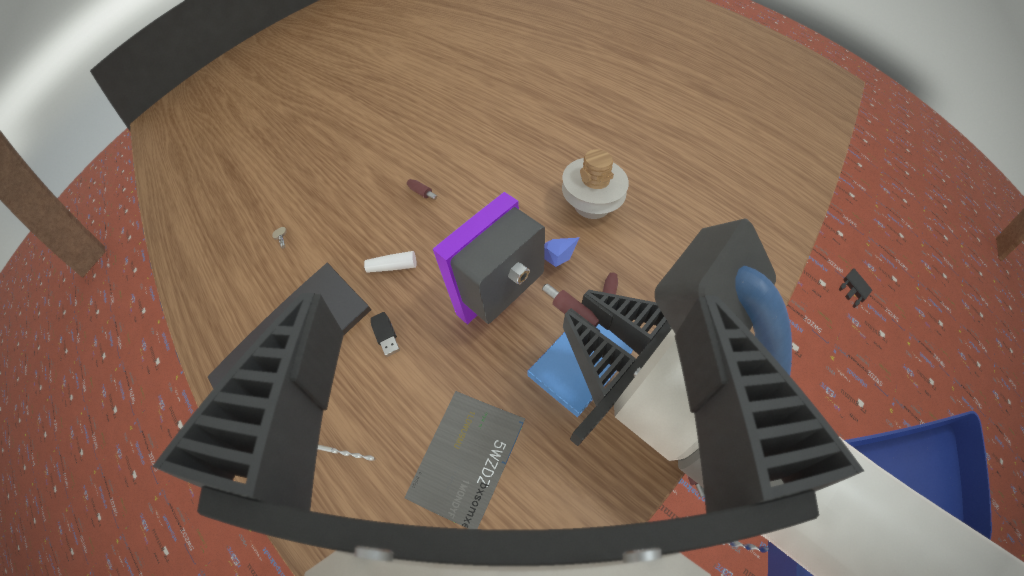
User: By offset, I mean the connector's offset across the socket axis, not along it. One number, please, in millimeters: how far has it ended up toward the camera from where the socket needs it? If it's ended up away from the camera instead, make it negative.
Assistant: +8 mm
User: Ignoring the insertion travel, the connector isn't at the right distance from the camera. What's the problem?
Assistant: It's too close to the camera.
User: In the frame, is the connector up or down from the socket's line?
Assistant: It's up from the line in the frame.
